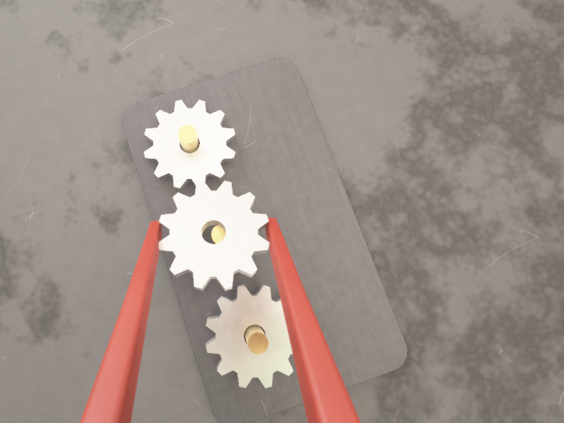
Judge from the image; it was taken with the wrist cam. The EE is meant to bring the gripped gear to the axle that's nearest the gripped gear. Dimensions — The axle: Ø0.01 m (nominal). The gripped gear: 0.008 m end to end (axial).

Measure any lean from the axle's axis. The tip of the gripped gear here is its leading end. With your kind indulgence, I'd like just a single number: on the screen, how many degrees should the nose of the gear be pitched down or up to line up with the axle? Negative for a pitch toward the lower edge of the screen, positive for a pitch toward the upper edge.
+12°
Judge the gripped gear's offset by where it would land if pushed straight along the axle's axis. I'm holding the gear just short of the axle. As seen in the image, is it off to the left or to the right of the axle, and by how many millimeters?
To the left, 4 mm
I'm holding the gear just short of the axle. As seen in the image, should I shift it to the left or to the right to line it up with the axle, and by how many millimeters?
To the right, 4 mm
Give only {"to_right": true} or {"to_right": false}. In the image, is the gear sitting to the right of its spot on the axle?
{"to_right": false}
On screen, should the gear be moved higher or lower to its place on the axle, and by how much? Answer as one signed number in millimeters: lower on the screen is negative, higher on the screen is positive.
+1 mm
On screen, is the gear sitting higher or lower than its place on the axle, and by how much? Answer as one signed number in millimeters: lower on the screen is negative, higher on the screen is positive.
-1 mm
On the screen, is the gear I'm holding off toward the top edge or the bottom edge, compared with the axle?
bottom
